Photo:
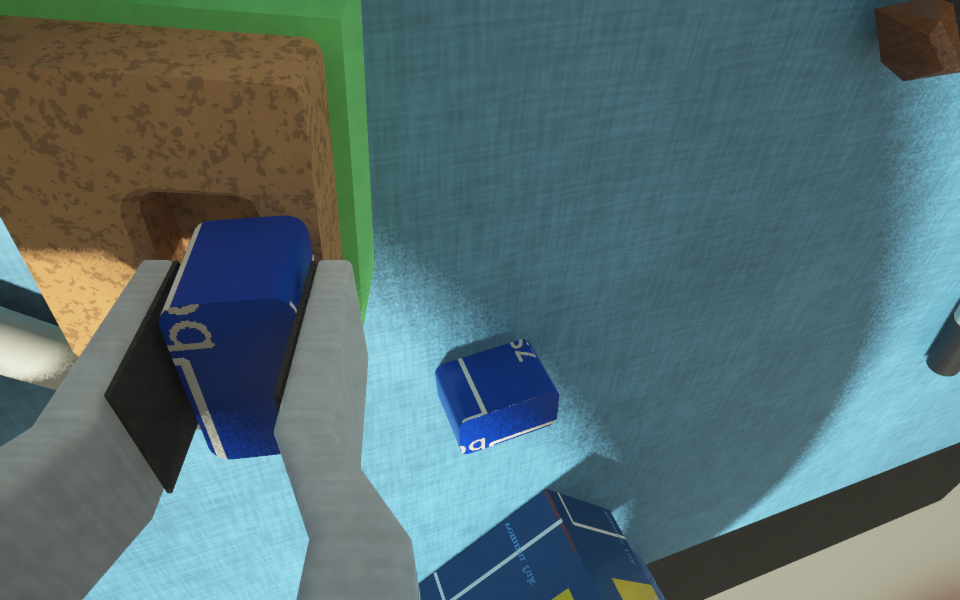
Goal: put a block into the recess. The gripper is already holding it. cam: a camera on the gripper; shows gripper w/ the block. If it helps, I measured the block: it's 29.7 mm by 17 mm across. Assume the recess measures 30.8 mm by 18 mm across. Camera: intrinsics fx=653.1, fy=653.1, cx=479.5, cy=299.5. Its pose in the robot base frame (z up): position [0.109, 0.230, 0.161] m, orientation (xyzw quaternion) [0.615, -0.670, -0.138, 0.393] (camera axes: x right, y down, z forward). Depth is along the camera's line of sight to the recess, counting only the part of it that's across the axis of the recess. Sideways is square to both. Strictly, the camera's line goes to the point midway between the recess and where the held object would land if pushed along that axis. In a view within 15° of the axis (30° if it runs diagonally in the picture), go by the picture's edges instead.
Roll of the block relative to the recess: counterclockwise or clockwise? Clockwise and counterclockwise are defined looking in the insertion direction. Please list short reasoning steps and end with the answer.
Across its leading end, its midline runs from (213, 301) to (320, 292)
Matched to the recess, that would run from (213, 298) to (321, 295)
So it's rolled about 4° counterclockwise
Final answer: Counterclockwise

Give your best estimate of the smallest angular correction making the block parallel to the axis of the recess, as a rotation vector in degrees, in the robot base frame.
[-7, -6, 2]

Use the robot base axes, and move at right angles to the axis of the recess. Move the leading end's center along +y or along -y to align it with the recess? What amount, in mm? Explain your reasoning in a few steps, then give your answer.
Move right ≈ -8.9 mm, along [-0.42, -0.85, 0.33]
Move to the far side ≈ 3.0 mm, along [-0.91, 0.39, -0.15]
y: -8.9 × -0.85 + 3.0 × 0.39 = 8.7 mm
Final answer: 8.7 mm +y

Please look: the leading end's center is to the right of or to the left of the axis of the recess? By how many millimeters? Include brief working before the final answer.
Leading end at (267, 297), recess at (212, 278)
Gap along the axis ≈ 2.6 mm
Pushed straight in, it lands at (271, 286)
Its miss has a component of 57.5 px right
Scale that way ≈ 6.44 px/mm
Offset = 57.5 / 6.44 = 8.9 mm
Final answer: 8.9 mm right

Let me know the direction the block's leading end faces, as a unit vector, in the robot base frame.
[-0.12, -0.24, -0.96]

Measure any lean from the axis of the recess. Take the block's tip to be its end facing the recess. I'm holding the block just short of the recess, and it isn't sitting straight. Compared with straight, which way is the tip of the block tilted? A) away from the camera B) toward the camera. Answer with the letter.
A

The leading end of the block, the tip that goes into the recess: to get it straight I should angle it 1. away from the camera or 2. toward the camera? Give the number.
2

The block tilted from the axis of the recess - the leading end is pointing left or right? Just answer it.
Left

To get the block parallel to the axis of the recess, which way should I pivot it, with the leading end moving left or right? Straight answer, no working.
Right
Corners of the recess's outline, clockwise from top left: (128, 198), (252, 205), (281, 344), (179, 339)
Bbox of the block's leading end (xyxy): [188, 213, 333, 368]
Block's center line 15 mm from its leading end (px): (255, 359)
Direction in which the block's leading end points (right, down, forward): [-0.13, -0.61, 0.78]
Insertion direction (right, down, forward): [0.00, -0.69, 0.72]
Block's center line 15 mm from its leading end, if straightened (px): (243, 368)
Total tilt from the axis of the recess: 10°
